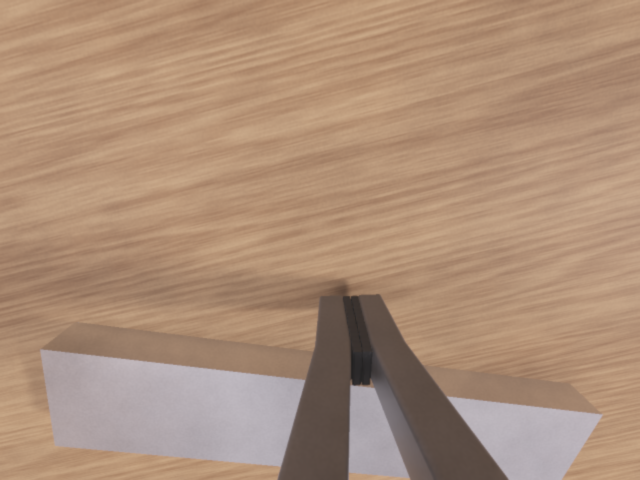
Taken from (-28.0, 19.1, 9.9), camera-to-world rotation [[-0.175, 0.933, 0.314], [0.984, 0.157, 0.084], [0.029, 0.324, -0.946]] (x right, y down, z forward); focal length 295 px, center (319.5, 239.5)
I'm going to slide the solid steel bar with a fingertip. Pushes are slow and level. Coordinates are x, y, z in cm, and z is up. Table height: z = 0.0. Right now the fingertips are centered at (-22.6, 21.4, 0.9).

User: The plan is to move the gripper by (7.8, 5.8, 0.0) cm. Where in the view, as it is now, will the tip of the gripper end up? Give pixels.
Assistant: (438, 474)

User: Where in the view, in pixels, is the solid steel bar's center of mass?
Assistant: (331, 412)

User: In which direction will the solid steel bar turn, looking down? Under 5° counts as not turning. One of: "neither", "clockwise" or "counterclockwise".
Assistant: clockwise
